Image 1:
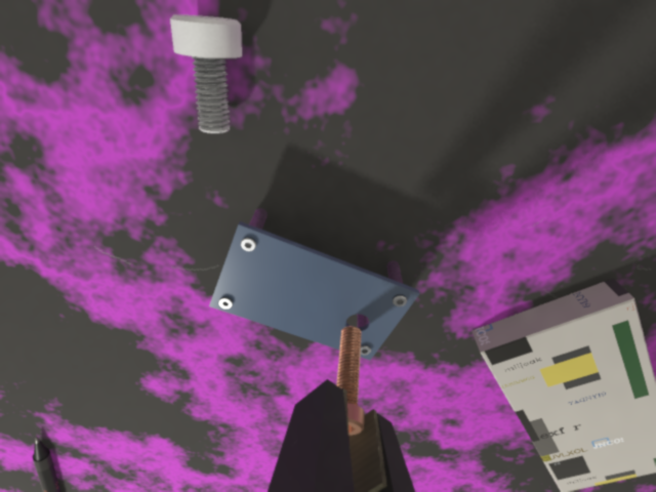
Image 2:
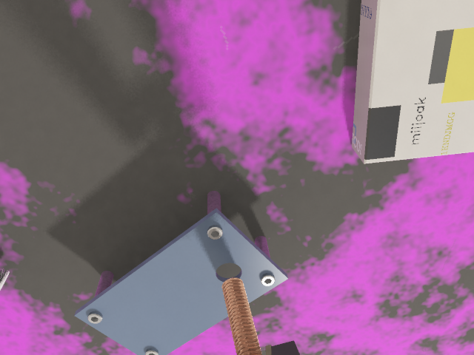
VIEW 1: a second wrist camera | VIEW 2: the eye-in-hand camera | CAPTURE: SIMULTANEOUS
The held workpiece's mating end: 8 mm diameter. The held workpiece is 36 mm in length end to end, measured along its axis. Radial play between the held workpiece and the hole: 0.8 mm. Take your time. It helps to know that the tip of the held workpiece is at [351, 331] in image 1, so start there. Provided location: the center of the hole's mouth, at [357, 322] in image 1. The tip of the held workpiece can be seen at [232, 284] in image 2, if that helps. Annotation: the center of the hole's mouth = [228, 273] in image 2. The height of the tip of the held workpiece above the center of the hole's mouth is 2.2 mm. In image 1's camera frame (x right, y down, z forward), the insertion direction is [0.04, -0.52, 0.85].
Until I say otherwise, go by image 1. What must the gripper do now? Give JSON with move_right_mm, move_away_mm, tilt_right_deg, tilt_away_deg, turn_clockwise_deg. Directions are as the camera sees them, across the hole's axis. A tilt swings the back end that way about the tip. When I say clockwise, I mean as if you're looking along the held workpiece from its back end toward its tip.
{"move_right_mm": 2.6, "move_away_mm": -2.3, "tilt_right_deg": 5, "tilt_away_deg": -11, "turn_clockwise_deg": 0}
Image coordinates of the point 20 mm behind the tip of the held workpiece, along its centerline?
[348, 379]
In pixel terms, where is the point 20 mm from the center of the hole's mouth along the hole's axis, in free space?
[359, 363]
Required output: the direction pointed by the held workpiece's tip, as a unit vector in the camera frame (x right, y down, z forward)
[0.11, -0.67, 0.73]
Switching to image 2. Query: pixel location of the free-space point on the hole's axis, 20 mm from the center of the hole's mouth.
[232, 317]
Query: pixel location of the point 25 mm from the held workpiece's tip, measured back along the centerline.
[247, 349]
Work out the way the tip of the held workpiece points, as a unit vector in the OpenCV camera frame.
[-0.20, -0.62, 0.76]
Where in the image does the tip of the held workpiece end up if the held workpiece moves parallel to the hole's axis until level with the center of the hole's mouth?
[231, 279]
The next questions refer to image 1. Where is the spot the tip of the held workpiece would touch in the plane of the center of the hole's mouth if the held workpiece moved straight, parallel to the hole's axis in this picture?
[351, 327]
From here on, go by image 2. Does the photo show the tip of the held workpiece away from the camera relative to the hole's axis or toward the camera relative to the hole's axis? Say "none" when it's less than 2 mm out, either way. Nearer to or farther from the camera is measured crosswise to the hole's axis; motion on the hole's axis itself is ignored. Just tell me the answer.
Away
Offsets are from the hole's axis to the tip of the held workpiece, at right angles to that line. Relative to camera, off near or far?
Far
